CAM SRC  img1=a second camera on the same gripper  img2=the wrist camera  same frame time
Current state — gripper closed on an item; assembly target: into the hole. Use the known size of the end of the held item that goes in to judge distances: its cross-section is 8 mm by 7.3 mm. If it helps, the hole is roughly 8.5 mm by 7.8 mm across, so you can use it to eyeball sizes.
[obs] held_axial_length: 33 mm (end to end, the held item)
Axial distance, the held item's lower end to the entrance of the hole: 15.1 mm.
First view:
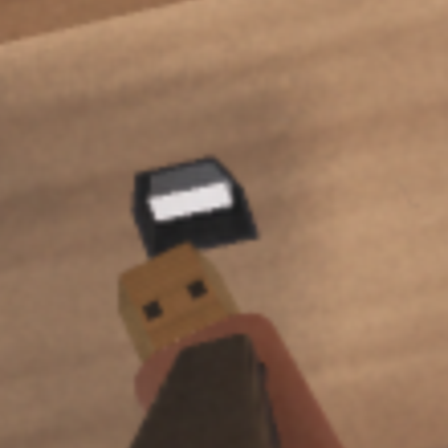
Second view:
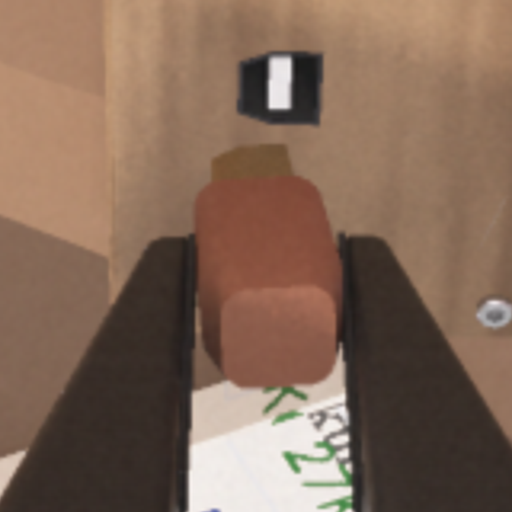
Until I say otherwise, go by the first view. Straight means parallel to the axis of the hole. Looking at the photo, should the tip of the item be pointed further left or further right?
It should be pointed further right.

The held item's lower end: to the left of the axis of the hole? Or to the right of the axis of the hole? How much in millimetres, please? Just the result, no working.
1.2 mm left

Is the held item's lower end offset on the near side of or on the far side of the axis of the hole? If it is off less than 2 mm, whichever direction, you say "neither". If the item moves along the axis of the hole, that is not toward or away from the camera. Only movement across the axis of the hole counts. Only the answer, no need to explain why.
near side

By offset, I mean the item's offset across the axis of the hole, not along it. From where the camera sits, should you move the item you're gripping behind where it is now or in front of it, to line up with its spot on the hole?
Behind
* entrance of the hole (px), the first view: (189, 207)
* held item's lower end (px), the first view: (167, 291)
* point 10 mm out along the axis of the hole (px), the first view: (184, 282)
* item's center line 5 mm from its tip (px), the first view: (187, 330)
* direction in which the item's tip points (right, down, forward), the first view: [-0.32, -0.42, 0.85]
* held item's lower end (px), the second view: (248, 183)
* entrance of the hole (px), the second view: (279, 88)
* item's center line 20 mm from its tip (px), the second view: (265, 268)
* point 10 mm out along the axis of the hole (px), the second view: (281, 149)
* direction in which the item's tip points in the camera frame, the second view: [-0.07, -0.17, 0.98]
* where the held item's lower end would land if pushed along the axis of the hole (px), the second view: (249, 89)
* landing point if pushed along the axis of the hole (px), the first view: (176, 176)

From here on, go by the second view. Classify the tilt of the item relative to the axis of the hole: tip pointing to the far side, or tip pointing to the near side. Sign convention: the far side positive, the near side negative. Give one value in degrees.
+19.0

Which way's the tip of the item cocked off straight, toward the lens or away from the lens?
Away
